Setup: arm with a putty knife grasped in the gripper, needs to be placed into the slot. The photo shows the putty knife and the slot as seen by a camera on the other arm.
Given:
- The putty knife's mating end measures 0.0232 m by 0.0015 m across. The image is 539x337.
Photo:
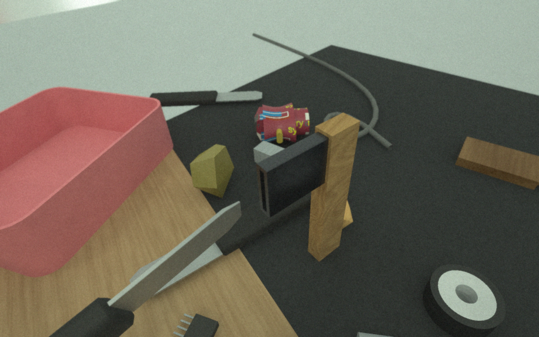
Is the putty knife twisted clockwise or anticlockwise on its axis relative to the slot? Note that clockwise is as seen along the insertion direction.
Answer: Clockwise
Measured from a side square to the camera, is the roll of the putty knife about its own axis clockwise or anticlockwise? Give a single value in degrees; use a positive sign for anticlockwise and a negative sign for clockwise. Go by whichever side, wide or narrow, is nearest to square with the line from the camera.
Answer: 18
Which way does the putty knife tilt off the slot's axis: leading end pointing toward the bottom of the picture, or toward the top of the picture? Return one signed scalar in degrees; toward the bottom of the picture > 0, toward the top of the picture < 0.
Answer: -9
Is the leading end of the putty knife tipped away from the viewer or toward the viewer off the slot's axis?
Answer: Toward
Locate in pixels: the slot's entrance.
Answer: (263, 192)
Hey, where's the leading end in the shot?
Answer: (240, 208)
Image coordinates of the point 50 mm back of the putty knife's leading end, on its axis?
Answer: (138, 293)
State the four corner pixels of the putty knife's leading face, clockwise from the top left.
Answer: (238, 200), (240, 202), (241, 215), (240, 214)
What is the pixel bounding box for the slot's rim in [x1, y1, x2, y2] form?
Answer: [259, 169, 266, 212]
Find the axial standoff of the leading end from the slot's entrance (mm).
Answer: 12.3 mm
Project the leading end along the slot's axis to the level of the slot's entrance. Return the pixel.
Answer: (262, 195)
